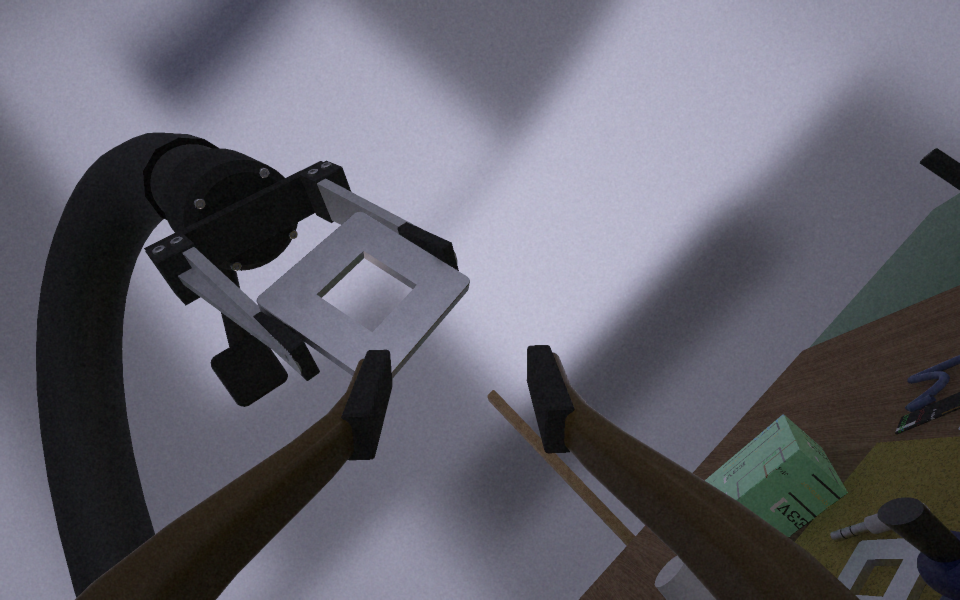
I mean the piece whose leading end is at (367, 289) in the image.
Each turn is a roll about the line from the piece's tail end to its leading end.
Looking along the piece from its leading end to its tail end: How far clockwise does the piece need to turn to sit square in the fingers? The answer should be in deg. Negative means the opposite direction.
12
